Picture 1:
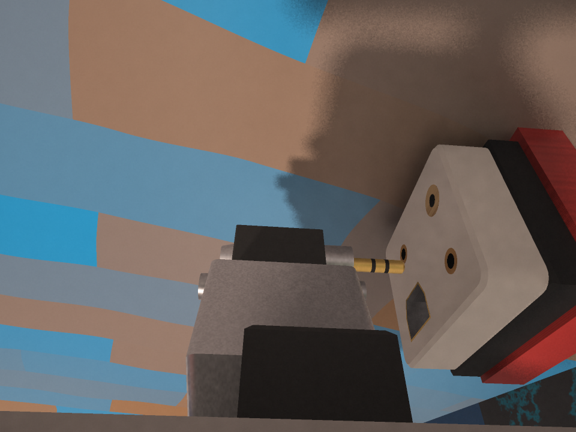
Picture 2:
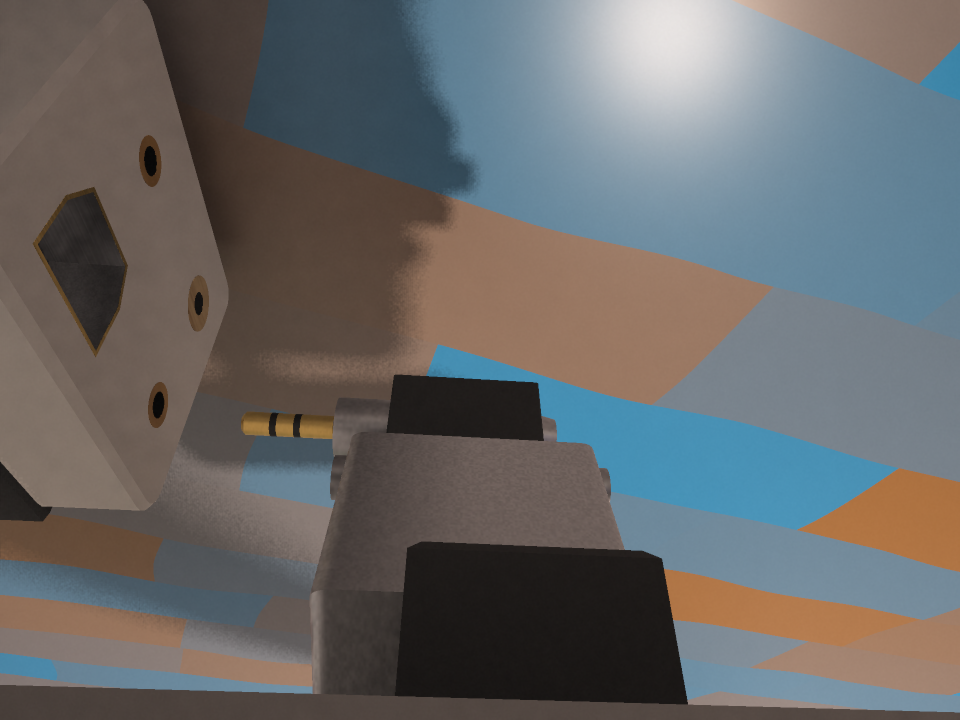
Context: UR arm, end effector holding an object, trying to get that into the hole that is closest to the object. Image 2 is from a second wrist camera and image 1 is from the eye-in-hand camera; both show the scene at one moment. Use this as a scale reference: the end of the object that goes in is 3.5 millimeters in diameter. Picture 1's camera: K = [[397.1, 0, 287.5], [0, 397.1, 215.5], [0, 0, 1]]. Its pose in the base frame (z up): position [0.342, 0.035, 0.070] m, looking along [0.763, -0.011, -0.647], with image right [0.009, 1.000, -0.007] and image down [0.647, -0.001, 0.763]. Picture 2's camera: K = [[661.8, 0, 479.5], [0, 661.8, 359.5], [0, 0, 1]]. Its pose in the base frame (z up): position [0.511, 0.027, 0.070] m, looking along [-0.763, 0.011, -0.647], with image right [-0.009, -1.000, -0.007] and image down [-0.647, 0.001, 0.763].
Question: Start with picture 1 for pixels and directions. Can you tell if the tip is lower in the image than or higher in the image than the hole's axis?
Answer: lower
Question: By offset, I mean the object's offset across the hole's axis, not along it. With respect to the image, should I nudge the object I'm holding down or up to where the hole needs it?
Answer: up
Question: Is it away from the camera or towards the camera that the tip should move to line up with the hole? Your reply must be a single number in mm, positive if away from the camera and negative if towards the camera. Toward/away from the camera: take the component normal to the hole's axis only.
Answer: 1.3
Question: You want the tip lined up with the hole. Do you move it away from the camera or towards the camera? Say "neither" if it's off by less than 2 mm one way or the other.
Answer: neither
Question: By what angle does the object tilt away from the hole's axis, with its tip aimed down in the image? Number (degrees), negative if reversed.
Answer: 0.0
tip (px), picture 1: (403, 267)
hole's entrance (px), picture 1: (450, 261)
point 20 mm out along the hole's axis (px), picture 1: (376, 257)
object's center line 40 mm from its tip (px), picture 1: (248, 259)
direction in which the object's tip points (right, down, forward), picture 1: [1.00, 0.06, 0.06]
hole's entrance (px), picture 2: (158, 405)
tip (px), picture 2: (243, 422)
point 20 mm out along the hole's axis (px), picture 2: (292, 412)
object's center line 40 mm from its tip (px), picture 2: (509, 436)
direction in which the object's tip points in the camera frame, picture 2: [-1.00, -0.06, -0.06]
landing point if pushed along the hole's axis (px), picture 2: (152, 418)
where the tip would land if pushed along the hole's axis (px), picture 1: (453, 269)
